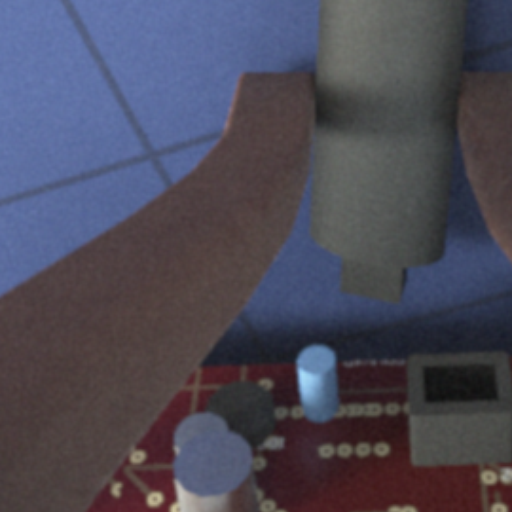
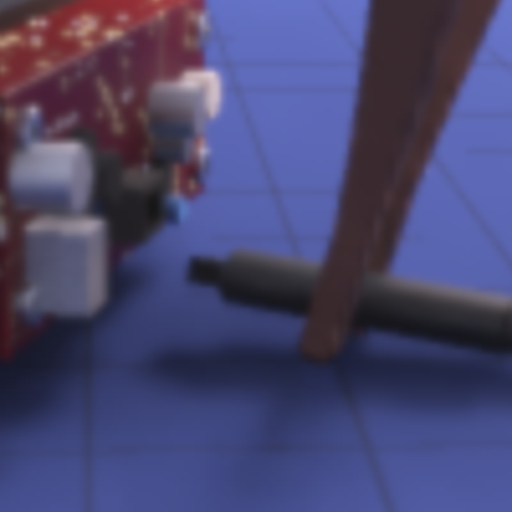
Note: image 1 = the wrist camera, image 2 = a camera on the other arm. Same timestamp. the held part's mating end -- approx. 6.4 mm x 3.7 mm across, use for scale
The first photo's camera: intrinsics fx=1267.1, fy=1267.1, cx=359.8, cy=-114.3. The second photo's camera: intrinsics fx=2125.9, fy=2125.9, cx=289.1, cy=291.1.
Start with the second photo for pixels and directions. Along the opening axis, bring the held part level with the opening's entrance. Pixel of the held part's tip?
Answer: [171, 266]

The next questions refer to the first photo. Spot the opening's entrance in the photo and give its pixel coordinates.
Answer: [460, 383]

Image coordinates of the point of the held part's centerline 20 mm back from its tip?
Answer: [384, 123]

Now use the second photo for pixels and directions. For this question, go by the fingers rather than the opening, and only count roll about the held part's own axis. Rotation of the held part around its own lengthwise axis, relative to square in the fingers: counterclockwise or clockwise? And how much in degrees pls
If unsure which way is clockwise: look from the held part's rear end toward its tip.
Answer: 14° clockwise

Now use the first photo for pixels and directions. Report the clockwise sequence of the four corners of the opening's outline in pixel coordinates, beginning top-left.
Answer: [422, 366], [494, 363], [499, 400], [424, 403]

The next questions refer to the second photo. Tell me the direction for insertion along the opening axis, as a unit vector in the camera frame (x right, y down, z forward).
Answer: [-0.98, -0.08, 0.21]

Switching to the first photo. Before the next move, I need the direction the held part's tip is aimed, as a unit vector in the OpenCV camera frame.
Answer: [-0.05, 0.93, 0.37]

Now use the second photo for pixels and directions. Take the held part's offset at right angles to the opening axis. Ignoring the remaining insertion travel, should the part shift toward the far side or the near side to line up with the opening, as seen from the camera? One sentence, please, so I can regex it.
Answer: It should shift toward the near side.

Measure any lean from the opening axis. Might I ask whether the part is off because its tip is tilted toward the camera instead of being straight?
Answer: No

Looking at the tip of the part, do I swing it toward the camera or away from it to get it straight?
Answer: Toward

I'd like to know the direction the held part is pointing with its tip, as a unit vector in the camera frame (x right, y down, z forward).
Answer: [-0.94, -0.18, 0.28]

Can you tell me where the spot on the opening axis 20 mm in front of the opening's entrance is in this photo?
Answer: [304, 219]

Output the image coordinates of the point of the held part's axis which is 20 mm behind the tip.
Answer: [335, 294]

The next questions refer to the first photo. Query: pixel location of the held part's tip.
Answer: [373, 287]

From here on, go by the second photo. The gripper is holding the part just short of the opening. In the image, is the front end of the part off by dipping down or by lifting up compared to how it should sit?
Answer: up

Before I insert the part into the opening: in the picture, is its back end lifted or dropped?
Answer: Dropped

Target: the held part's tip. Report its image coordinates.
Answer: [194, 268]

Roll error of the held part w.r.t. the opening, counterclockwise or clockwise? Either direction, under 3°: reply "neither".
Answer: Clockwise

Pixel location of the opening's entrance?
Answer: [154, 208]

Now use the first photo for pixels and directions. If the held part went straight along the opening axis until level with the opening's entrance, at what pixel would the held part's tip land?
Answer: [374, 310]

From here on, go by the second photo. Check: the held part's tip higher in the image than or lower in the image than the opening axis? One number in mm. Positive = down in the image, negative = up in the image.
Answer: +7.6
